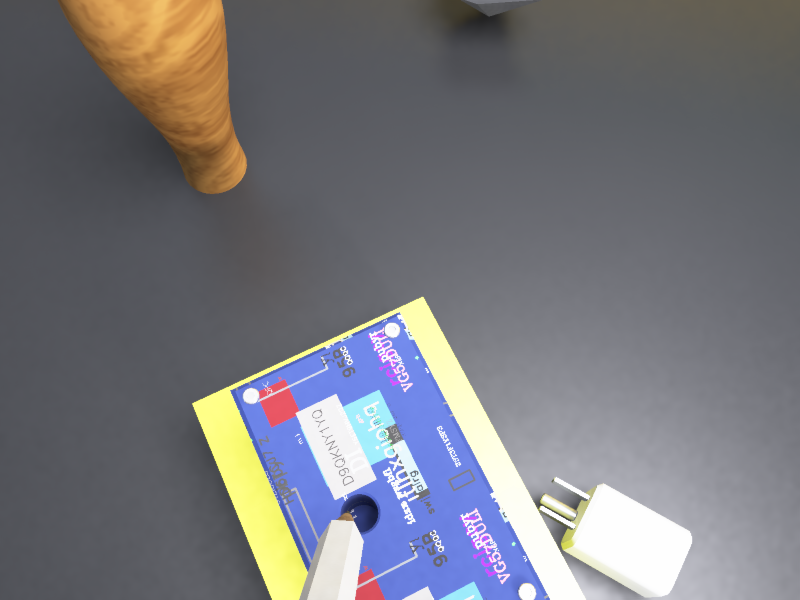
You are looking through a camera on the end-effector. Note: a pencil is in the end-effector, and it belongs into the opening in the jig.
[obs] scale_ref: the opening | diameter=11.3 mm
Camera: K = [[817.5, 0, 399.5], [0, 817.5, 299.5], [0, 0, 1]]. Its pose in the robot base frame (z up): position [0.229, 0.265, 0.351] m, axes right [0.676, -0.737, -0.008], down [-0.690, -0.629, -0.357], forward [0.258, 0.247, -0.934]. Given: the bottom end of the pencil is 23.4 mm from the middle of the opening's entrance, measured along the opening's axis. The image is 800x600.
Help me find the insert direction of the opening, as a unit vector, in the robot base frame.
[0.00, 0.00, -1.00]
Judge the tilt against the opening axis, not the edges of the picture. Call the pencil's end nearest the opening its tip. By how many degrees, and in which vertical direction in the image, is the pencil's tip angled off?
21° up
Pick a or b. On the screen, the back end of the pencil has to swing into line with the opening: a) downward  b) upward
b
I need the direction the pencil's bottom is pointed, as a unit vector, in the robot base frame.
[0.26, 0.25, -0.93]
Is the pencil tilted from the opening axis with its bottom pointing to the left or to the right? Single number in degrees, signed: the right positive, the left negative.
0
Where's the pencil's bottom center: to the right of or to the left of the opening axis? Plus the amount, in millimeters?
left, 1.7 mm
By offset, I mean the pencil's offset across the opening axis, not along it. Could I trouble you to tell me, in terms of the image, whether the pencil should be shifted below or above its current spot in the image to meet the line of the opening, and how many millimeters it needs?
Above, 2.6 mm
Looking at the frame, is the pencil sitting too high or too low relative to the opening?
Too low
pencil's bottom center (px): (348, 512)
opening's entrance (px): (359, 513)
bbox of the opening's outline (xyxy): [340, 493, 378, 532]
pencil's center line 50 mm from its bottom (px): (333, 574)
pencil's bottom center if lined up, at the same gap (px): (354, 503)
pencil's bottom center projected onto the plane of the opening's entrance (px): (353, 521)
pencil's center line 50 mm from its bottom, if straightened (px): (332, 486)
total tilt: 21°
